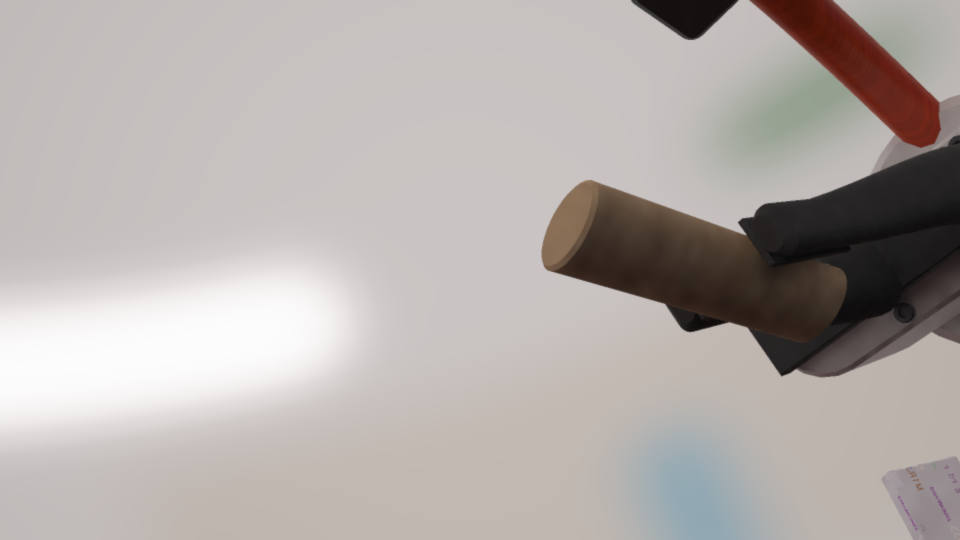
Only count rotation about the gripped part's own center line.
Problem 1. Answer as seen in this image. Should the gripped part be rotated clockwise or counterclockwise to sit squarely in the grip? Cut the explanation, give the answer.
Clockwise
